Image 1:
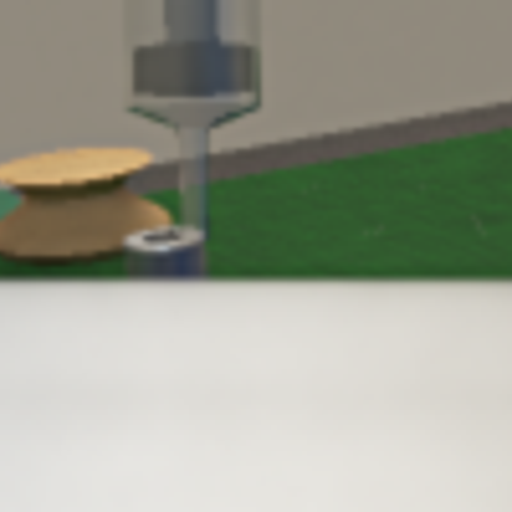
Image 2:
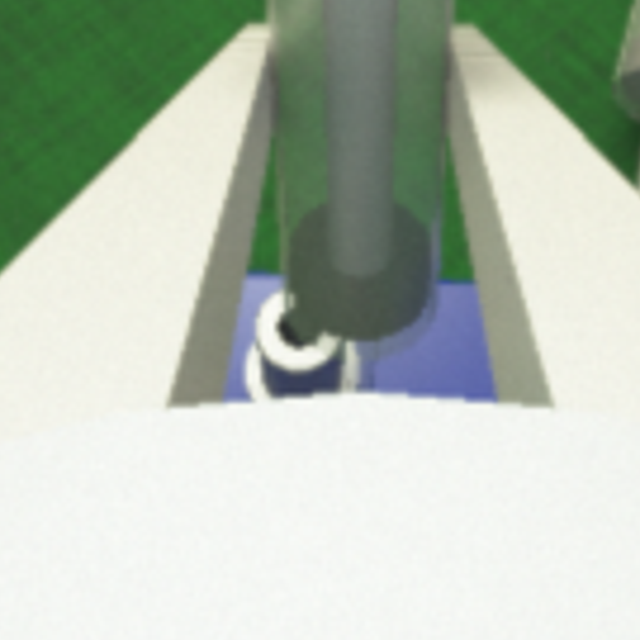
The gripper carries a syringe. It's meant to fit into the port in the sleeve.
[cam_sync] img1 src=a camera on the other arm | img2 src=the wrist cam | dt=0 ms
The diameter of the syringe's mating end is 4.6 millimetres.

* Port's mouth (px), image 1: (163, 237)
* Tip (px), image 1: (195, 241)
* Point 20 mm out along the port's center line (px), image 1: (149, 104)
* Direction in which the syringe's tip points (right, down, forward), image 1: [0.00, 0.99, -0.12]
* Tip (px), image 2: (360, 385)
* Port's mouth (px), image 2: (299, 326)
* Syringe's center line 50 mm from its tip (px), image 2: (360, 116)
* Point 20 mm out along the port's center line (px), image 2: (295, 266)
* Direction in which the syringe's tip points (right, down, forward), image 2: [0.00, 0.78, 0.62]
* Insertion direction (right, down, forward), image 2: [-0.01, 0.59, 0.81]
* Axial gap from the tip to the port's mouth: 1.7 mm
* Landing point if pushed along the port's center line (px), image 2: (360, 390)
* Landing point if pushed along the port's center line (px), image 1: (197, 253)

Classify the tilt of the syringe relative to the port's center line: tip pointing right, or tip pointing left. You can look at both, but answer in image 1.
Left

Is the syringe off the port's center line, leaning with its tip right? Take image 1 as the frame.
No

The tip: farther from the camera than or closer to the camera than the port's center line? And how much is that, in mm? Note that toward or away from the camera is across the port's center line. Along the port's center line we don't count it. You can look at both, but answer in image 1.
Closer, 10.9 mm

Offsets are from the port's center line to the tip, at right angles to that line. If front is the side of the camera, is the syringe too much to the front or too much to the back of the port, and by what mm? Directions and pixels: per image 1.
Too much to the front, 10.9 mm.

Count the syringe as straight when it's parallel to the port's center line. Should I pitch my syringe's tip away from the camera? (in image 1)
Yes.

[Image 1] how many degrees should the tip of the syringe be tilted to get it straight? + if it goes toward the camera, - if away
-14°

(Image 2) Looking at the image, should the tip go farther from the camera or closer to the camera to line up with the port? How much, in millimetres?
Farther, 8.9 mm
